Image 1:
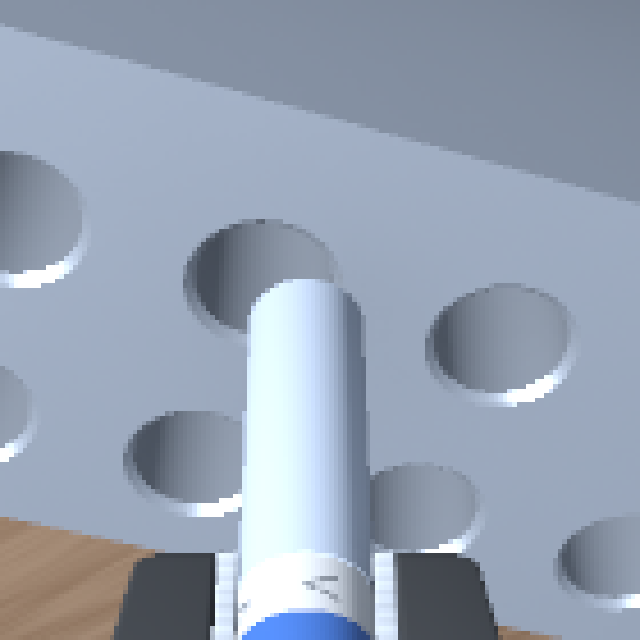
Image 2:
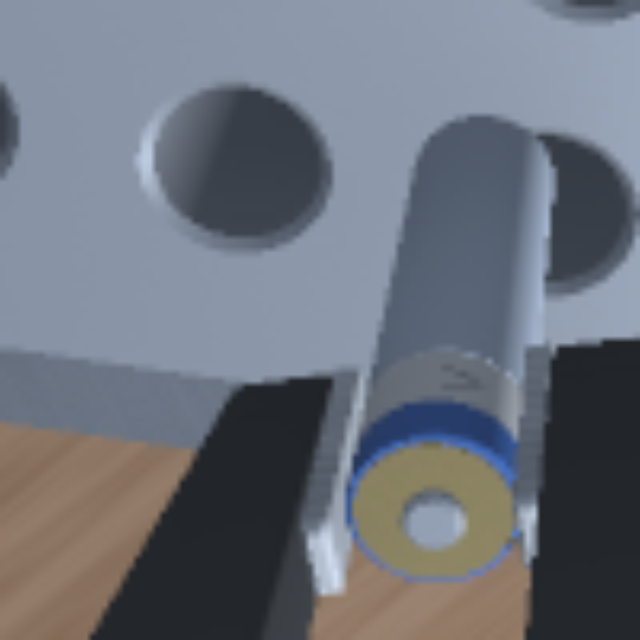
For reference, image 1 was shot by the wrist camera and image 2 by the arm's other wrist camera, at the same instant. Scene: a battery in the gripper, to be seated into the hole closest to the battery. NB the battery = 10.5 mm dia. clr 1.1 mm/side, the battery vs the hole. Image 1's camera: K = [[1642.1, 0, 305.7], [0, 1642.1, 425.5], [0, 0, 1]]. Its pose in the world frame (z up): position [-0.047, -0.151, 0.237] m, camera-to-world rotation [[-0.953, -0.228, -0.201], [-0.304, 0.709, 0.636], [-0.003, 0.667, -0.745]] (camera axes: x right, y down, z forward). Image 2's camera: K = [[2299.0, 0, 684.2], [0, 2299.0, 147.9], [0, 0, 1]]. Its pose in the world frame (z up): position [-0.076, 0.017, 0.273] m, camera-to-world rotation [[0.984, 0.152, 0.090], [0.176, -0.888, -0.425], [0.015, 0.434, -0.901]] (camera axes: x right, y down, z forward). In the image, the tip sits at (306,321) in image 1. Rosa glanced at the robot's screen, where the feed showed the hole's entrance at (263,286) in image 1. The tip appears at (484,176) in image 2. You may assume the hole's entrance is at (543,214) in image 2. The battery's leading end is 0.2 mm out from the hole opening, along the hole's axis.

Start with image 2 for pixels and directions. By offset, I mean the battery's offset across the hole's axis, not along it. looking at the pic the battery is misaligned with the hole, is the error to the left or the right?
to the left
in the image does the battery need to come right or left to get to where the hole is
right
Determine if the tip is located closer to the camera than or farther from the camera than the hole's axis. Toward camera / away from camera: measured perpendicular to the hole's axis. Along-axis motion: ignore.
closer
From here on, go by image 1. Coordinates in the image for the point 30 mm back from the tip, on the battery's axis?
(306,558)
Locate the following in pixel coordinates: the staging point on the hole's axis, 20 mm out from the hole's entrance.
(257,434)
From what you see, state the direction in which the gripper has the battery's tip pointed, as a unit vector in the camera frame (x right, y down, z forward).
[0.00, -0.67, 0.74]
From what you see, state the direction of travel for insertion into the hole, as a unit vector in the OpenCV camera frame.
[0.00, -0.67, 0.74]
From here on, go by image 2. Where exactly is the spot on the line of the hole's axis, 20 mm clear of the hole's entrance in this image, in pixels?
(531,349)
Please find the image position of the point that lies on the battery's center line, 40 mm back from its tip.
(439,474)
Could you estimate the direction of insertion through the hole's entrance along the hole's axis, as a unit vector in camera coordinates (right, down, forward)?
[-0.02, -0.43, 0.90]
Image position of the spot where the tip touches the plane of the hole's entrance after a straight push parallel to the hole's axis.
(484,175)
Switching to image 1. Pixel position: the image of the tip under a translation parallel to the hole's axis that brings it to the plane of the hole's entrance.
(306,320)
